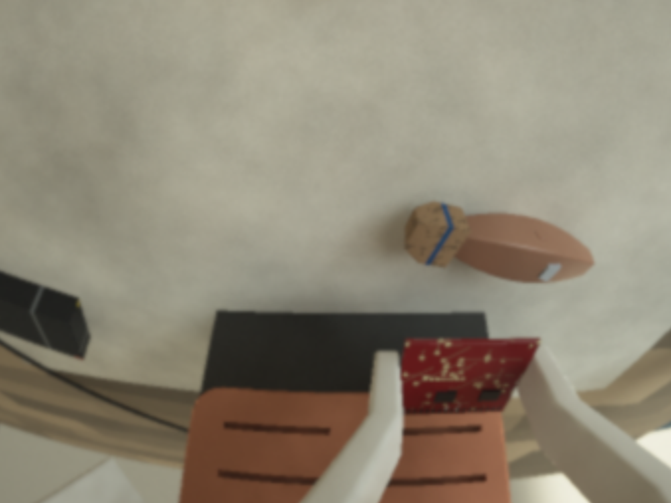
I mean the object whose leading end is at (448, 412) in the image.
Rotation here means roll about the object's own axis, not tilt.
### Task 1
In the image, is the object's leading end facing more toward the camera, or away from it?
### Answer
Away
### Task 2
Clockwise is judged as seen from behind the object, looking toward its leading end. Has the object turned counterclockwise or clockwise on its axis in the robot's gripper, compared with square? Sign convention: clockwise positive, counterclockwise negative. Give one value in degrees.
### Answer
0
